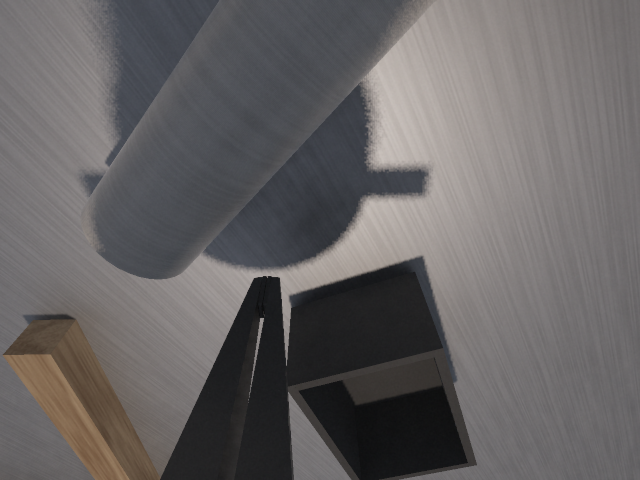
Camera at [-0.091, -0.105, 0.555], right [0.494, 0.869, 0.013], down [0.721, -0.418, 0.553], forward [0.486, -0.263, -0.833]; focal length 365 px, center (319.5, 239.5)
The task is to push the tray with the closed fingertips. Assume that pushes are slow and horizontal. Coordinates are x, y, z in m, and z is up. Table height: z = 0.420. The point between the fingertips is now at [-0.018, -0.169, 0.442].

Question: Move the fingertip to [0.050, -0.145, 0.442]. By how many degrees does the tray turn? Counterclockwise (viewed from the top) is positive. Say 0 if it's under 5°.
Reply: -19
